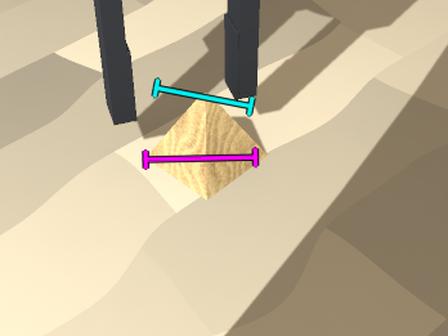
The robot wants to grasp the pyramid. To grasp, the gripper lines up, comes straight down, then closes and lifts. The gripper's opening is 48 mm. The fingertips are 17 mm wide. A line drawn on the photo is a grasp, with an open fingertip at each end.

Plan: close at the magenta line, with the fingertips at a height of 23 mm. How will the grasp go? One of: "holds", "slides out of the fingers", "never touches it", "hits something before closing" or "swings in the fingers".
never touches it
